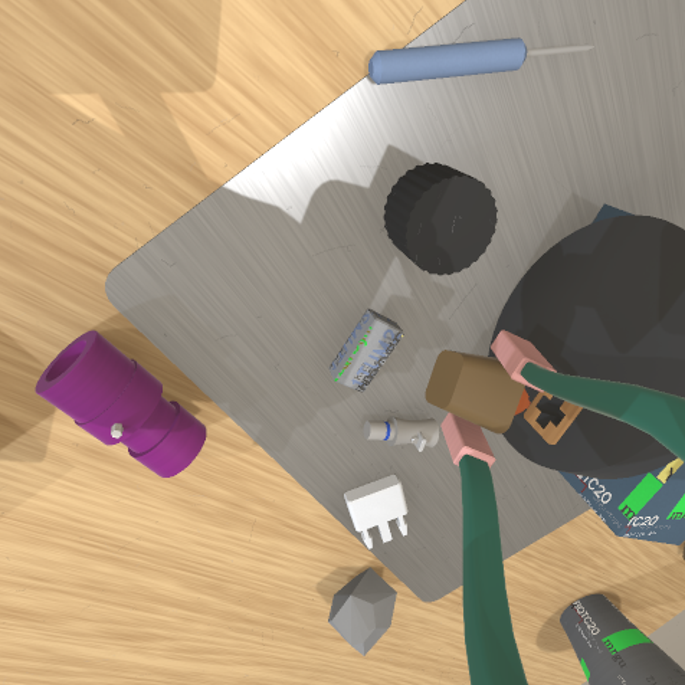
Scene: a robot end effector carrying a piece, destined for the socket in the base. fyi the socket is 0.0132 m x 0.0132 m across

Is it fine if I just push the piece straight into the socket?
No. Turn the piece 20° clockwise, as seen from its tail end. Then slide it straight in.

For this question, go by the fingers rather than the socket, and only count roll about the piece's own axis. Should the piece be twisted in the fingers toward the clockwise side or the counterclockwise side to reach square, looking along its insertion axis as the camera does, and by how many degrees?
the clockwise side, 20 degrees

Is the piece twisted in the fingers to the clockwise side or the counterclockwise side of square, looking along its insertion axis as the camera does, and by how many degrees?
the counterclockwise side, 20 degrees
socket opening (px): [550, 410]
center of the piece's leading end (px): [524, 403]
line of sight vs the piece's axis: 45°
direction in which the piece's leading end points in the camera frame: [0.88, 0.22, 0.42]
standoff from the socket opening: 13 mm
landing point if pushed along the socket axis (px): [550, 410]
